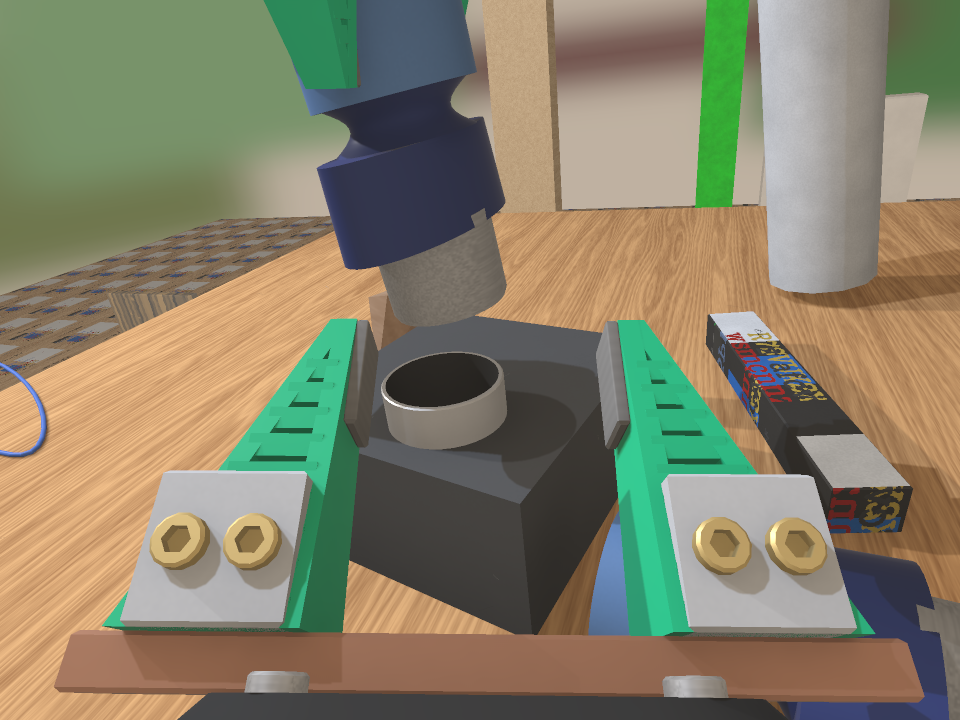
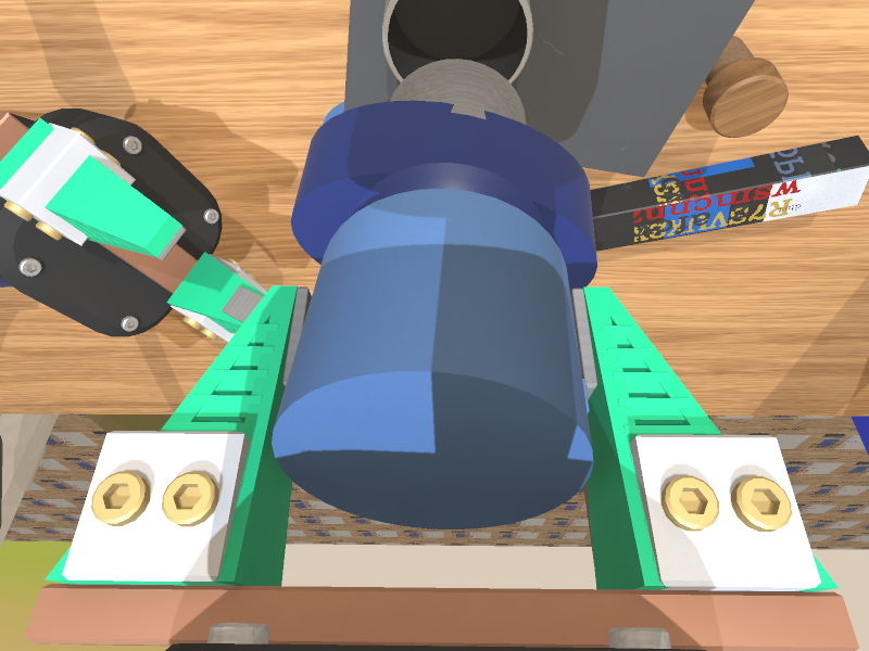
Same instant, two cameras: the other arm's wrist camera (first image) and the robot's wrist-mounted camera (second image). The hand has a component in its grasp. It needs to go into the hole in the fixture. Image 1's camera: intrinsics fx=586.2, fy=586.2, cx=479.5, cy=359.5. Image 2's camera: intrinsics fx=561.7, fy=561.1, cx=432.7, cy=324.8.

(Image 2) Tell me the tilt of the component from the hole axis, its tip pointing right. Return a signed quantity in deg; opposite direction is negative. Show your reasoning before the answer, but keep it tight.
Tip at (455, 126)
50 mm back along its center line: (444, 276)
If it were straight, that would be at (456, 300)
The difference has a component of 11.7 px left
At about 5.76 px/mm, that's 11.7 / 5.76 = 2.0 mm
Its rear end leans asin(2.0 / 50) = 2° that way, so its tip points right
Answer: 2
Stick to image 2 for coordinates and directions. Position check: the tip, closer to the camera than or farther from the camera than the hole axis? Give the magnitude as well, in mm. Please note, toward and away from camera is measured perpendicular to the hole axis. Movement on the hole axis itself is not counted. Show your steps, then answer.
Image 2: tip at (455, 126), hole at (457, 41)
Image 1: tip at (451, 302), hole at (442, 377)
Let g be the gap along the axis, d the offset away from image 2's camera, and s the offset to the right in image 2
s ≈ -0.7 mm
In image 2 it looks 17.4 mm out along the axis: 0.48 g + 0.88 d = 17.4
In image 1 it looks 20.1 mm out along the axis: 0.89 g - 0.2 d + 0.41 s = 20.1
Solving: g = 24.4 mm, d = 6.5 mm
Answer: 6.5 mm farther
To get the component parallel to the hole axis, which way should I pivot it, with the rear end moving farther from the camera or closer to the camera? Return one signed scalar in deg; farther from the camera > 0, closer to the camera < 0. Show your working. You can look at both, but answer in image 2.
Tip at (455, 126)
50 mm back along its center line: (444, 276)
If it were straight, that would be at (456, 300)
The difference has a component of 22.1 px closer to the camera
At about 3.58 px/mm, that's 22.1 / 3.58 = 6.2 mm
Its rear end leans asin(6.2 / 50) = 7° that way, so its tip points farther from the camera
Answer: 7
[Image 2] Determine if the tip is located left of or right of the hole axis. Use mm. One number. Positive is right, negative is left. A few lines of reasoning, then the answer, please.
Tip at (455, 126), hole at (457, 41)
Gap along the axis ≈ 24.4 mm
Pushed straight in, it lands at (454, 67)
Its miss has a component of 2.9 px left
Scale that way ≈ 4.03 px/mm
Offset = 2.9 / 4.03 = 0.7 mm
Answer: -0.7
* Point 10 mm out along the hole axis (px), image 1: (437, 347)
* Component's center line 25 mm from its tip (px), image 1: (426, 213)
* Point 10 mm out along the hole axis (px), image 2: (457, 64)
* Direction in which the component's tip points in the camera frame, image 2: [0.06, -0.74, 0.66]
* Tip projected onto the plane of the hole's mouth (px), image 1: (461, 380)
